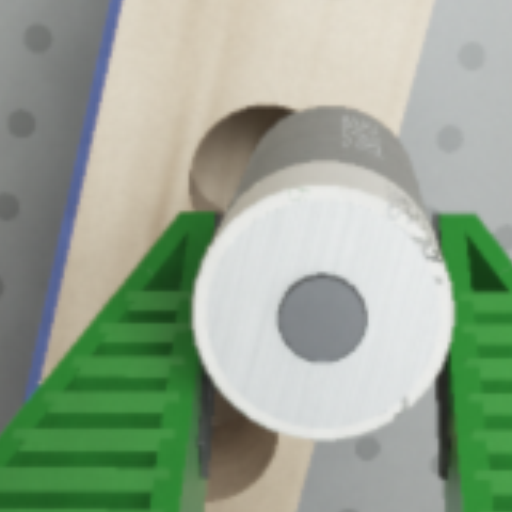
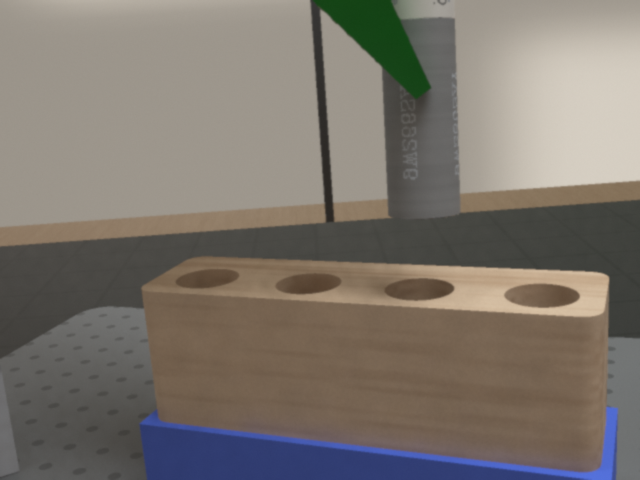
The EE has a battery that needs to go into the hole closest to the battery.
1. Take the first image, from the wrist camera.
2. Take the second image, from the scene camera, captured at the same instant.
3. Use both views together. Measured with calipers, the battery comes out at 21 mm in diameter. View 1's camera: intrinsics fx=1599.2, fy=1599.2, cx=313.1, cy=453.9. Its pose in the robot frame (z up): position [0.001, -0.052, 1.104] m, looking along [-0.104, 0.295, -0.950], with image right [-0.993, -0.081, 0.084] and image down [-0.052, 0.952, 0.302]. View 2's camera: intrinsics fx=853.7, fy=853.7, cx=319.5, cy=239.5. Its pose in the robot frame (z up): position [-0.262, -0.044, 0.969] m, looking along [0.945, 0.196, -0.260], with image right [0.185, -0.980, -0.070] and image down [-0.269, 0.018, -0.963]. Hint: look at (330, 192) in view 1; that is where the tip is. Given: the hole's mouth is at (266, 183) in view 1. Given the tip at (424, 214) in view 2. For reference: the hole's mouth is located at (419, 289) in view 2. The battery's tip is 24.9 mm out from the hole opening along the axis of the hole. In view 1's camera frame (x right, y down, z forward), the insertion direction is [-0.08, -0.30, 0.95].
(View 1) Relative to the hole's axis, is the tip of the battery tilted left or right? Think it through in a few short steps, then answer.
Tip at (330, 192)
50 mm back along its center line: (325, 269)
If it were straight, that would be at (380, 270)
The difference has a component of 55.2 px left
At about 10.74 px/mm, that's 55.2 / 10.74 = 5.1 mm
Its back end leans asin(5.1 / 50) = 6° that way, so its tip points right
Answer: right
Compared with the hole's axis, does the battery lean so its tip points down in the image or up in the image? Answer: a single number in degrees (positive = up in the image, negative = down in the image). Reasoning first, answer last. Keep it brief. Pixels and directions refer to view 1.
Tip at (330, 192)
50 mm back along its center line: (325, 269)
If it were straight, that would be at (380, 270)
The difference has a component of 1.4 px up in the image
At about 10.67 px/mm, that's 1.4 / 10.67 = 0.1 mm
Its back end leans asin(0.1 / 50) = 0° that way
Answer: 0
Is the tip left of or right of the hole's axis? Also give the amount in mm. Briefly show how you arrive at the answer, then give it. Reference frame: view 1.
Tip at (330, 192), hole at (266, 183)
Gap along the axis ≈ 24.9 mm
Pushed straight in, it lands at (313, 165)
Its miss has a component of 46.6 px right
Scale that way ≈ 7.27 px/mm
Offset = 46.6 / 7.27 = 6.4 mm
Answer: right, 6.4 mm
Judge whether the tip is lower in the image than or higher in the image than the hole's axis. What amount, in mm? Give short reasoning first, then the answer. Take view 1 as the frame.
Tip at (330, 192), hole at (266, 183)
Gap along the axis ≈ 24.9 mm
Pushed straight in, it lands at (313, 165)
Its miss has a component of 17.4 px up in the image
Scale that way ≈ 7.33 px/mm
Offset = 17.4 / 7.33 = 2.4 mm
Answer: higher, 2.4 mm
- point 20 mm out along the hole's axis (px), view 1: (275, 205)
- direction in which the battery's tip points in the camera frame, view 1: [0.02, -0.30, 0.95]
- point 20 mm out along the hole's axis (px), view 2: (416, 225)
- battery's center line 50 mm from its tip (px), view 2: (417, 38)
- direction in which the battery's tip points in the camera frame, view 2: [0.06, 0.99, 0.16]
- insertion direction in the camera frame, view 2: [0.07, 0.96, 0.26]
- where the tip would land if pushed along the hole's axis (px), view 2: (427, 295)
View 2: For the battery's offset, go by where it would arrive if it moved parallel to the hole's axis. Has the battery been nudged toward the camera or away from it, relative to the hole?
Toward it
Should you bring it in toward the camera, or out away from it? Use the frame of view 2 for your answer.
Out away from it
